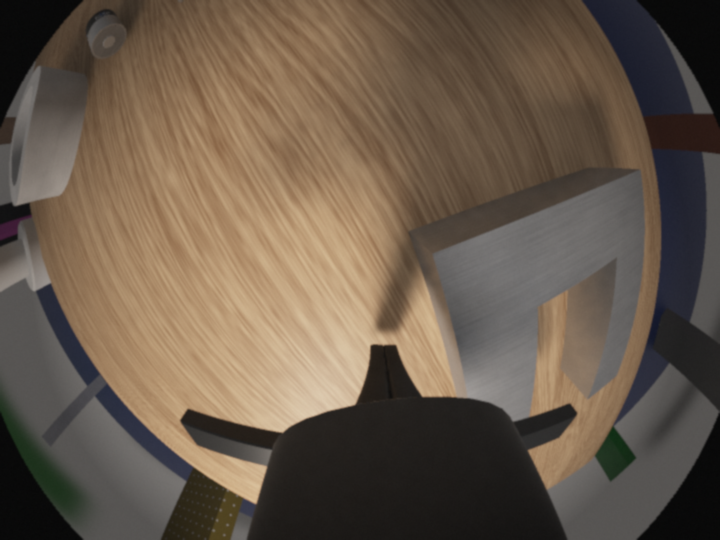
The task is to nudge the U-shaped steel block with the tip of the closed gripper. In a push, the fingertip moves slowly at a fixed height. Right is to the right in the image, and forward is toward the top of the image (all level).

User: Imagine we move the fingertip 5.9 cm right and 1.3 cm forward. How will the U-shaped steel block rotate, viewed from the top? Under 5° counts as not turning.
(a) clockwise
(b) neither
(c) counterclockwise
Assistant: b
